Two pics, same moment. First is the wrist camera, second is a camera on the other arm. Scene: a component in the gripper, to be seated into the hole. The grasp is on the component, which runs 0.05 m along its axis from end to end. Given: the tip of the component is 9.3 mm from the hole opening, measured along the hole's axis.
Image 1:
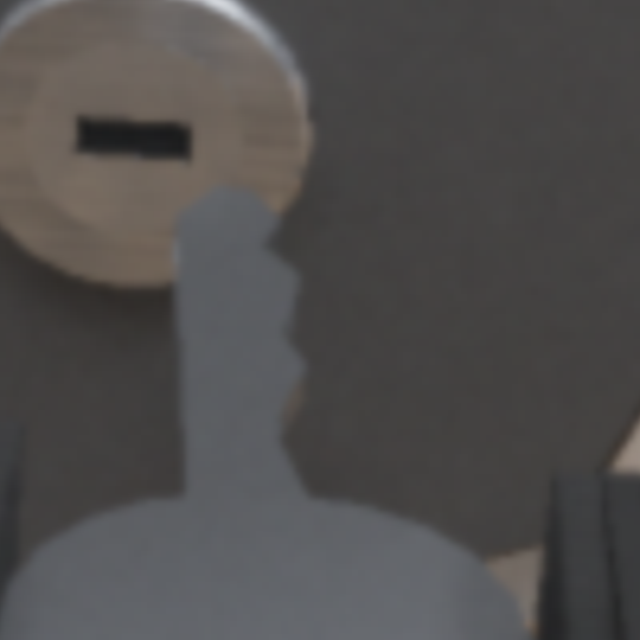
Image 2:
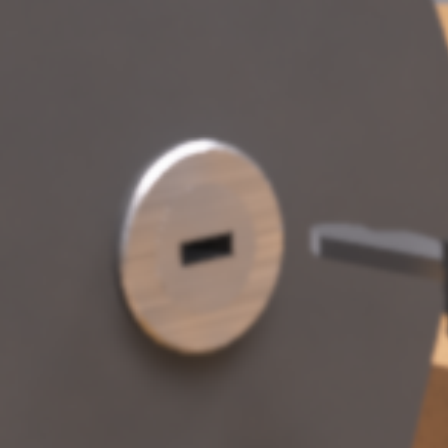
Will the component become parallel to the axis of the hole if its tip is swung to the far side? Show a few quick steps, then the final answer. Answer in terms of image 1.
If it were straight, the component would be seen about 28° from end-on
It's seen about 31° from end-on
Its tail end leans 31 - 28 = 3° to the far side, so its tip points to the near side
Answer: Yes
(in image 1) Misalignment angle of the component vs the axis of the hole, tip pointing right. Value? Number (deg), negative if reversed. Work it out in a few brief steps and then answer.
Tip at (231, 203)
30 mm back along its center line: (257, 559)
If it were straight, that would be at (216, 533)
The difference has a component of 43.1 px right
At about 23.27 px/mm, that's 43.1 / 23.27 = 1.9 mm
Its tail end leans asin(1.9 / 30) = 4° that way, so its tip points left
Answer: -4
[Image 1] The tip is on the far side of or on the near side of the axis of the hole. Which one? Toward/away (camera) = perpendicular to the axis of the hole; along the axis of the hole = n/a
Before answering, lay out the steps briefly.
Image 1: tip at (231, 203), hole at (134, 138)
Image 2: tip at (317, 236), hole at (206, 249)
Let g be the gap along the axis, d the offset away from image 1's camera, and s the offset to the right in image 1
s ≈ 5.6 mm
In image 1 it looks 2.8 mm out along the axis: 0.45 g + 0.89 d - 0.03 s = 2.8
In image 2 it looks 9.8 mm out along the axis: 0.66 g + 0.21 d + 0.72 s = 9.8
Solving: g = 9.2 mm, d = -1.3 mm
Answer: Near side
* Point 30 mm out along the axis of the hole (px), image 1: (99, 433)
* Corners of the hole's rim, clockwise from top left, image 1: (76, 115), (193, 123), (190, 162), (74, 153)
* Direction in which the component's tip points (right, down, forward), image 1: [-0.07, -0.46, 0.89]
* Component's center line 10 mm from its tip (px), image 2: (399, 251)
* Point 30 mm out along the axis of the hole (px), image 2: (436, 287)
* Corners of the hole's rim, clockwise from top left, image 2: (178, 242), (232, 230), (233, 255), (180, 267)
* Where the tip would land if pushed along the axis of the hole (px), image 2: (250, 225)
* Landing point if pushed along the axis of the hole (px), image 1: (235, 125)
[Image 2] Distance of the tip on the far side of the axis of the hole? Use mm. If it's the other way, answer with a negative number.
+5.0
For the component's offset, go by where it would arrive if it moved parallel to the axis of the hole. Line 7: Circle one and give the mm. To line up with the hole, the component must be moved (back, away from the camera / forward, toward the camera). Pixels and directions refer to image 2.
Forward, toward the camera, 5.0 mm
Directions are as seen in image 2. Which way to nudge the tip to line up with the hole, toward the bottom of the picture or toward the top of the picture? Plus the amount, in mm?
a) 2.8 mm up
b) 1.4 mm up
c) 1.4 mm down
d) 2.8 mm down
d
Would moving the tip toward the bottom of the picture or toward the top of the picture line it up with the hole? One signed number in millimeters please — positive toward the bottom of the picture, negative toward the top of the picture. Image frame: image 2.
+2.8
